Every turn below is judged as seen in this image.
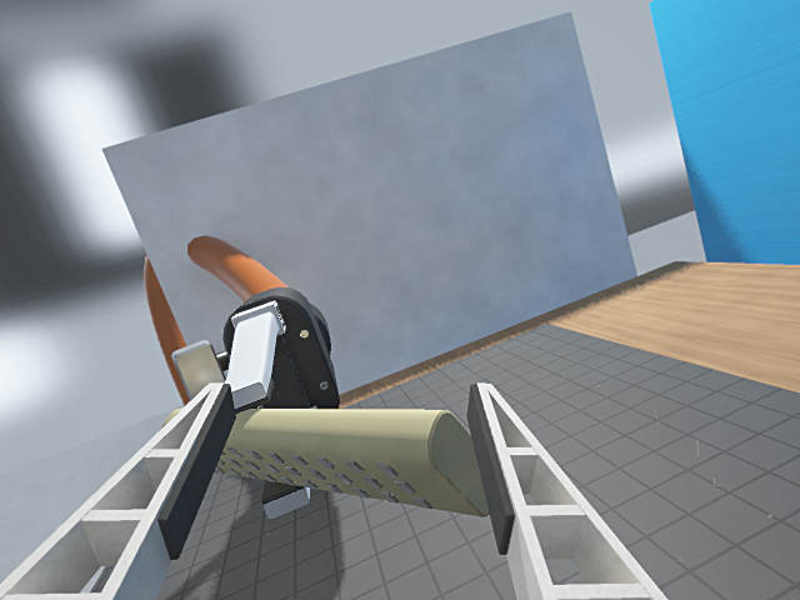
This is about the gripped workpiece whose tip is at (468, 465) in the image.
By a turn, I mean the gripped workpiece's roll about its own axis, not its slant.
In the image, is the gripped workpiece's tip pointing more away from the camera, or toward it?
toward
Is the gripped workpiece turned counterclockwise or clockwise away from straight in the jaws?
counterclockwise
